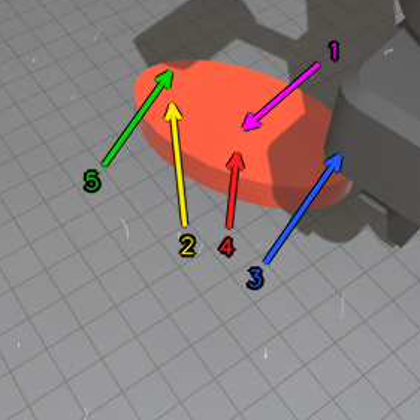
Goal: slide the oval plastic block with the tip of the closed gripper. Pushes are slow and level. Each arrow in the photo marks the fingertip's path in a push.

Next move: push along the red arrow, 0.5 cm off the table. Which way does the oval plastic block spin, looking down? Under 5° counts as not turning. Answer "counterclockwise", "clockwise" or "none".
none
